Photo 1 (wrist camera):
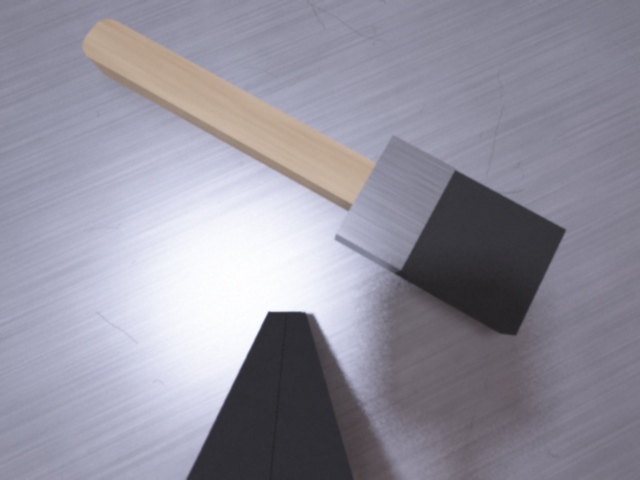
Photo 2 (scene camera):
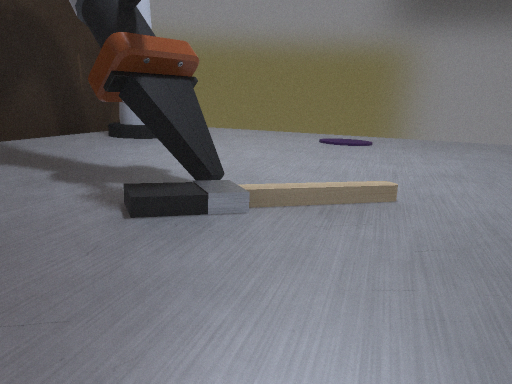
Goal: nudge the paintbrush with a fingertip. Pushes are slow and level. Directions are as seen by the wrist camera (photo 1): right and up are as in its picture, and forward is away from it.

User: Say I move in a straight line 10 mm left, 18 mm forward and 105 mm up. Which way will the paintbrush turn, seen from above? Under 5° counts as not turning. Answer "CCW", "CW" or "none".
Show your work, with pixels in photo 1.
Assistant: The push goes from (287, 323) to (267, 53).
In photo 1, it goes mostly up.
The center of mass is at (349, 180).
The push's line passes left of the center of mass.
Pushing up, left of the center of mass, turns it clockwise.
Answer: CW
